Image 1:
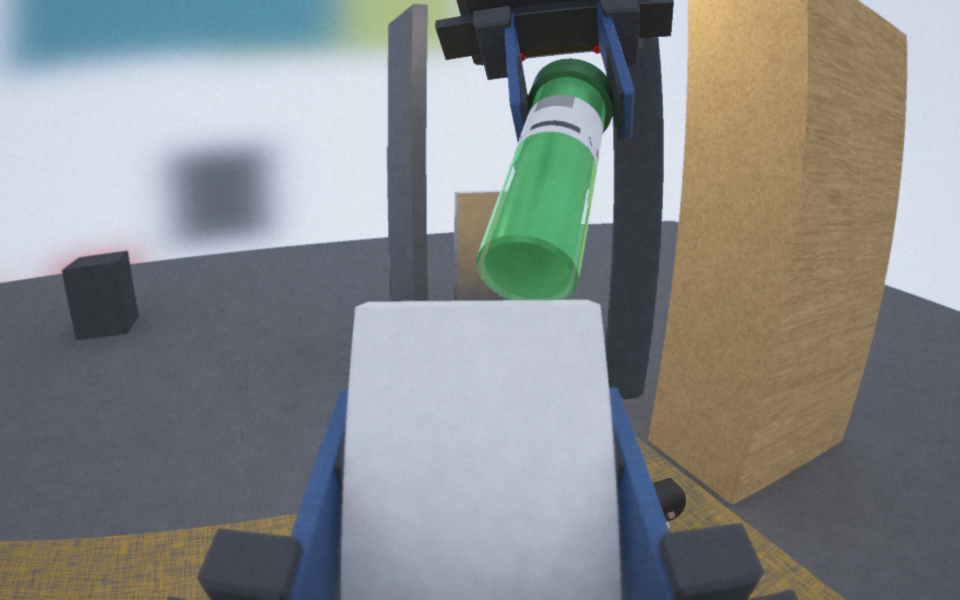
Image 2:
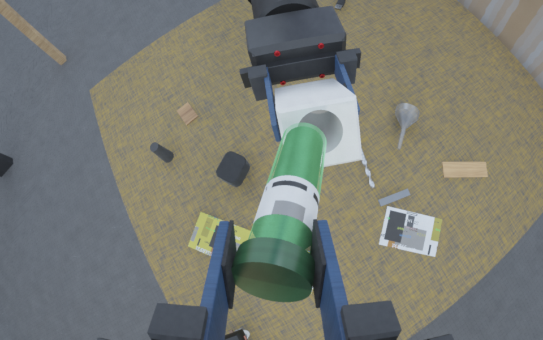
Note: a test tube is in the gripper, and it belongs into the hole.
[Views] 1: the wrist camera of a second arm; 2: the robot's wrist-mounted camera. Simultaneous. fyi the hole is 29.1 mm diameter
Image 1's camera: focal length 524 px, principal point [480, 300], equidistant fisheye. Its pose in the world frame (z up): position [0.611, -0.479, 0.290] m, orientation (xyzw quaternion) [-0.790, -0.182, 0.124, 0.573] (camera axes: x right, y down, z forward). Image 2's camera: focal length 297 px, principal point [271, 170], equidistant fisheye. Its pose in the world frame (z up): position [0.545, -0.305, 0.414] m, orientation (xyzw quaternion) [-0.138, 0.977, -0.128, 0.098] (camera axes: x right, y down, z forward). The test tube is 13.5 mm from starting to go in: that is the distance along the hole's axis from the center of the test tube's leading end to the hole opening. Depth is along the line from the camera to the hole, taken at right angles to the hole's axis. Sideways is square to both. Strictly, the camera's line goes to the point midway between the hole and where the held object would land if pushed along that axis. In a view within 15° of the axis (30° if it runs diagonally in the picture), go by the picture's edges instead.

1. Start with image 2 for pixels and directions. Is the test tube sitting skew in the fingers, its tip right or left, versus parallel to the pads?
Right
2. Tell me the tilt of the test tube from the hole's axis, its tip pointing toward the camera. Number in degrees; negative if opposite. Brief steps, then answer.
Tip at [304, 140]
50 mm back along its center line: [289, 205]
If it were straight, that would be at [316, 183]
The difference has a component of 15.4 px away from the camera
At about 1.99 px/mm, that's 15.4 / 1.99 = 7.7 mm
Its rear end leans asin(7.7 / 50) = 9° that way, so its tip points toward the camera
Answer: +9
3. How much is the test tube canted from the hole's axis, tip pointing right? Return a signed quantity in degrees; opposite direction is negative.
+17
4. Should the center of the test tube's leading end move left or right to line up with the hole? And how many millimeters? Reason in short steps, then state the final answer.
Tip at [304, 140], hole at [320, 132]
Gap along the axis ≈ 13.5 mm
Pushed straight in, it lands at [302, 132]
Its miss has a component of 16.8 px left
Scale that way ≈ 1.62 px/mm
Offset = 16.8 / 1.62 = 10.4 mm
Answer: 10.4 mm right
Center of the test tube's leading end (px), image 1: [525, 275]
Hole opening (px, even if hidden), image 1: [481, 330]
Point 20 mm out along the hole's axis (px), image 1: [480, 256]
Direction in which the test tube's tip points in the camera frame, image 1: [-0.25, 0.77, -0.59]
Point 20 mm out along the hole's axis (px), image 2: [325, 144]
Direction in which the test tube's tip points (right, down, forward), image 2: [0.22, -0.65, 0.73]
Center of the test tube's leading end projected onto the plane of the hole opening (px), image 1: [528, 327]
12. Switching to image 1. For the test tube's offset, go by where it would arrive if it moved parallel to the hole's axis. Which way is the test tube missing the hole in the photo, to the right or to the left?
It's missing it to the right.
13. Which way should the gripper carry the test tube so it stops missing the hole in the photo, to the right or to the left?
It should carry it to the left.
